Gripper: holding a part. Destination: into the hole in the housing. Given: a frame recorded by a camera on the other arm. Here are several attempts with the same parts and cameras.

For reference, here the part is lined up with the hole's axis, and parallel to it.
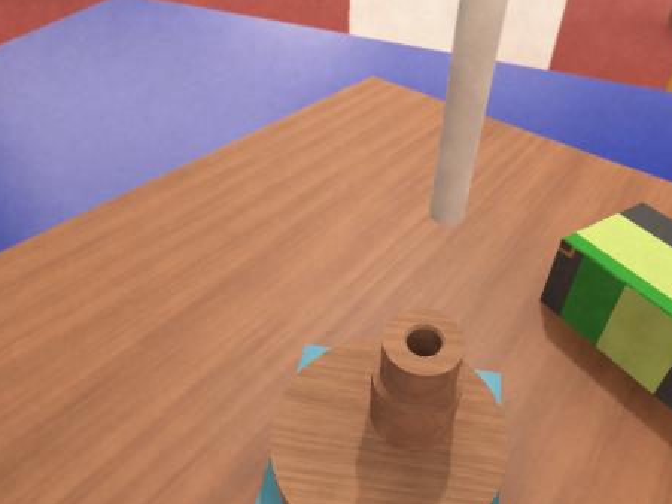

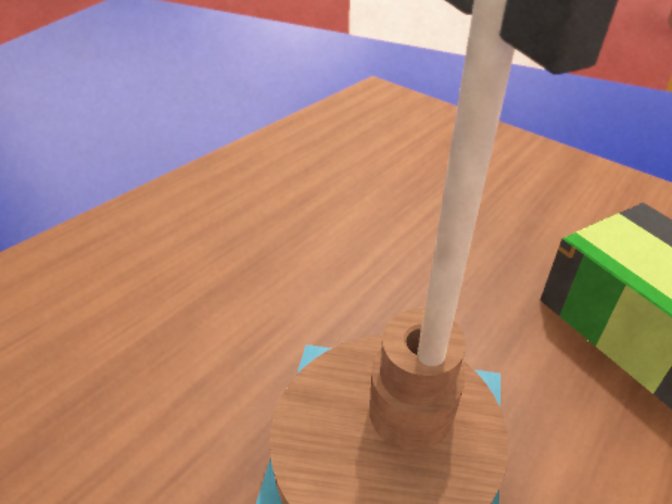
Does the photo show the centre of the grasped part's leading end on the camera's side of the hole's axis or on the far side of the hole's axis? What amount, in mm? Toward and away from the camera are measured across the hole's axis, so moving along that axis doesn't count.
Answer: camera's side, 3.7 mm
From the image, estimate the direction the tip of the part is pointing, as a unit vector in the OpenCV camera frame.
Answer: [-0.10, 0.67, 0.74]
